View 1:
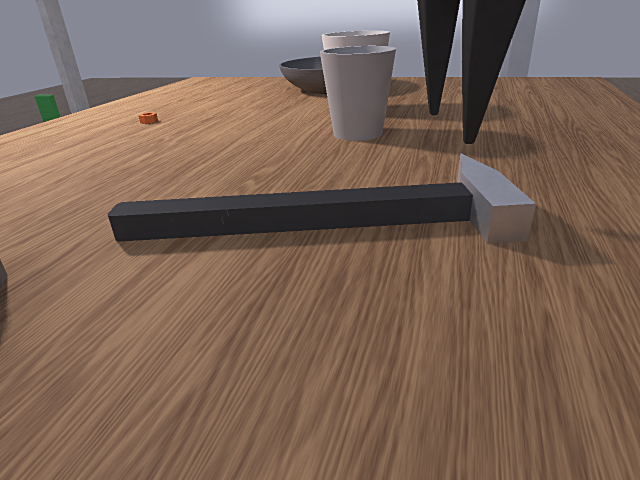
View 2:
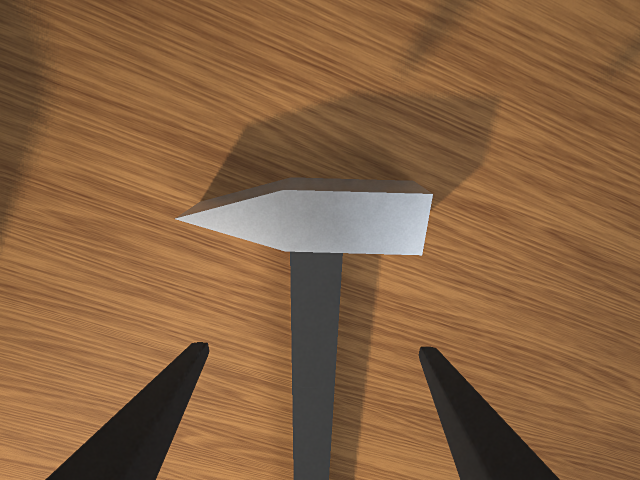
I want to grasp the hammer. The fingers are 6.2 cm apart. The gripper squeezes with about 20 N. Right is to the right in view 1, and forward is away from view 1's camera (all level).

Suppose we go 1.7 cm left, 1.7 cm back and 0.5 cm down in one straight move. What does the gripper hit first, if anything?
Nothing
